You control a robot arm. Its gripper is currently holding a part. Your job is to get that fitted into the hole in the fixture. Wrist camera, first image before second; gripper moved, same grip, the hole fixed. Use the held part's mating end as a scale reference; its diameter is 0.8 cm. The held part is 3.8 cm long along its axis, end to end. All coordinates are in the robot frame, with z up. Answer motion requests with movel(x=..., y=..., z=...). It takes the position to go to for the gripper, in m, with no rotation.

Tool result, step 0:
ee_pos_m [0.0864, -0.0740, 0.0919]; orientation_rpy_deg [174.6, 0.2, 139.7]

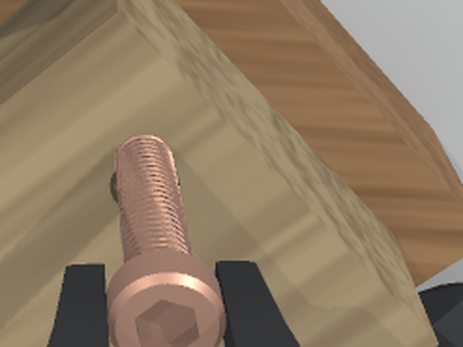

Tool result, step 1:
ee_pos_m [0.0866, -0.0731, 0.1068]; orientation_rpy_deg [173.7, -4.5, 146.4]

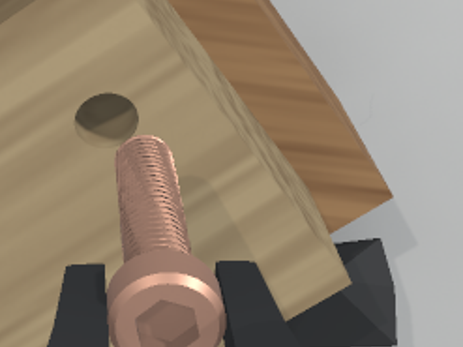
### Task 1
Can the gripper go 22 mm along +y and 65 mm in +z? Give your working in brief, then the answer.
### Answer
Now at [0.0866, -0.0731, 0.1068]
Move by [0.0000, 0.0220, 0.0650]
x: 0.0866 + 0.0000 = 0.0866
y: -0.0731 + 0.0220 = -0.0511
z: 0.1068 + 0.0650 = 0.1718
So: movel(x=0.0866, y=-0.0511, z=0.1718)
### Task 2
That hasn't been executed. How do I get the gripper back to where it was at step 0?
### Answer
movel(x=0.0864, y=-0.0740, z=0.0919)
